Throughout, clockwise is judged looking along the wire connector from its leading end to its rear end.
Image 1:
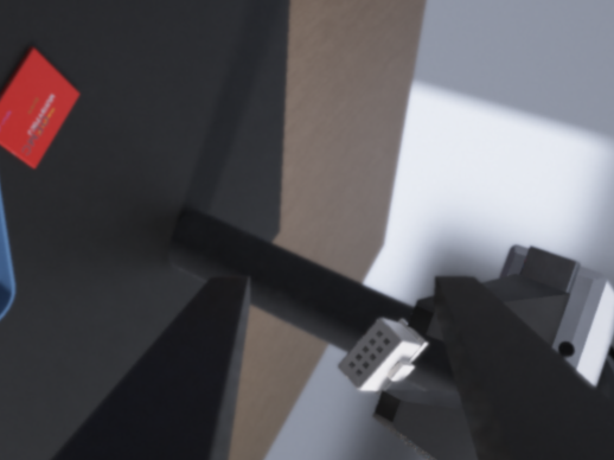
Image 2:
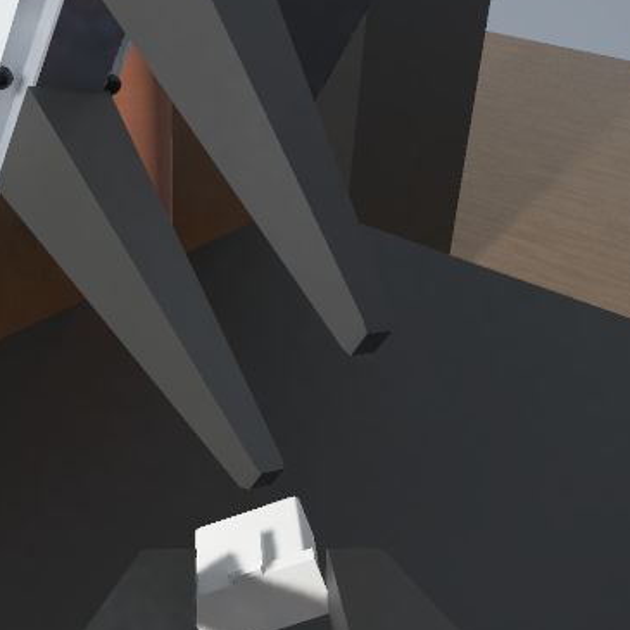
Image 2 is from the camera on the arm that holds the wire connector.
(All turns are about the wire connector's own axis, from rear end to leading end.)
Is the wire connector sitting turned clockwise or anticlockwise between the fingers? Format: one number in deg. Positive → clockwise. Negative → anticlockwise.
+21
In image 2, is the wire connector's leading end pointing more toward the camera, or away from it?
Away
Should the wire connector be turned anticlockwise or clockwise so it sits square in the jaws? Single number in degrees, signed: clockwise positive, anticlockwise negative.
-21
